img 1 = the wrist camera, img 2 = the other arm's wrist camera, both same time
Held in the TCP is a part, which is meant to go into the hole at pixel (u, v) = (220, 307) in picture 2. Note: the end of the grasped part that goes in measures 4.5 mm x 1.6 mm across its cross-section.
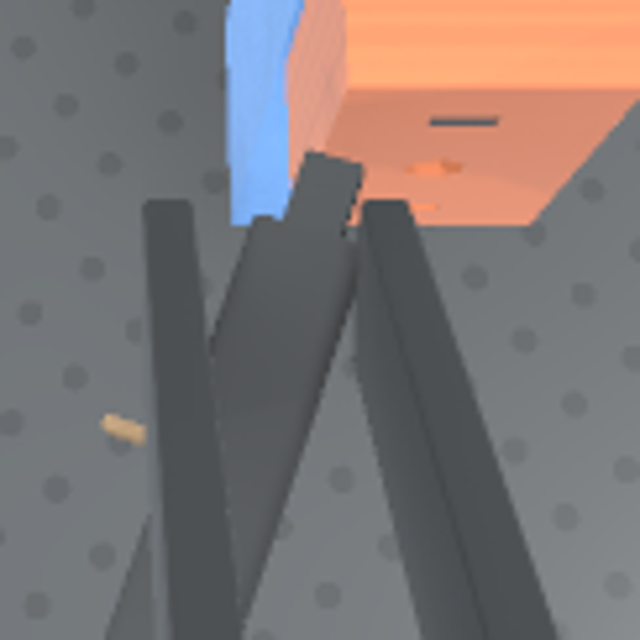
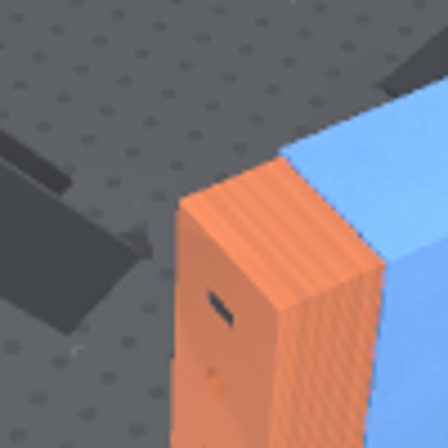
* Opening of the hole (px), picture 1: (463, 122)
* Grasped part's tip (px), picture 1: (336, 160)
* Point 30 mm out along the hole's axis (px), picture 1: (490, 525)
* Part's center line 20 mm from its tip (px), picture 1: (249, 413)
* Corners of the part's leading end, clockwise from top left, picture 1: (306, 148), (364, 164), (366, 172), (309, 155)
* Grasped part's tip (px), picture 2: (148, 244)
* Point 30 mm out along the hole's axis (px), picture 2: (8, 402)
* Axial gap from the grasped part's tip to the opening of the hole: 4.0 mm
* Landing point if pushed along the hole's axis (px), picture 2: (175, 233)
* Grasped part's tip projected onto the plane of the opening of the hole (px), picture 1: (334, 108)

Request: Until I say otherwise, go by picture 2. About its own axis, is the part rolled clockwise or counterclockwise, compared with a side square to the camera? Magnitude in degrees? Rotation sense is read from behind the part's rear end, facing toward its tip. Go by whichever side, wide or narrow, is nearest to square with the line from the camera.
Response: Unclear from this view: probably between 56 degrees clockwise and 1 degree counterclockwise. A closer look or another angle would help.

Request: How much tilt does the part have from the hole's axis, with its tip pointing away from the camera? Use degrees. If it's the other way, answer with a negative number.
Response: -12

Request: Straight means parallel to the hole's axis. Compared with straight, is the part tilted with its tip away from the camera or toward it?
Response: It's tilted with its tip toward the camera.

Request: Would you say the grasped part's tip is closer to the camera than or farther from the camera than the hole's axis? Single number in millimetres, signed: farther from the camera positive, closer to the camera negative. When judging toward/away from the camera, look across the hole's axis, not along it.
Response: 3.4

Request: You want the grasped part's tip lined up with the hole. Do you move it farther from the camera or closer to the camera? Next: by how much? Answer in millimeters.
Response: Closer, 3.4 mm

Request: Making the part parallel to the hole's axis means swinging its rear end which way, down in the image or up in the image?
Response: Down

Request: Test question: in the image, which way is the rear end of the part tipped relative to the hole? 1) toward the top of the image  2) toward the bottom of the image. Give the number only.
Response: 1

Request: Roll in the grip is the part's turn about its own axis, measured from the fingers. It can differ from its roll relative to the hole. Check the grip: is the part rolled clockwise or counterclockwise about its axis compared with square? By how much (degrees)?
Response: Can't tell exactly from this view: probably between 4 degrees counterclockwise and 33 degrees counterclockwise. A closer look or another angle would help.

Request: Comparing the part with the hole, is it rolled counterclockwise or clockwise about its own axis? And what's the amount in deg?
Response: Can't tell exactly from this view: probably between 1 degree counterclockwise and 30 degrees counterclockwise. A closer look or another angle would help.

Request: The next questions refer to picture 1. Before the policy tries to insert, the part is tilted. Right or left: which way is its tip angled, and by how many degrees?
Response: Right, 20 degrees

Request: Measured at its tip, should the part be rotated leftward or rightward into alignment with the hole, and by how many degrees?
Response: Leftward, 20°
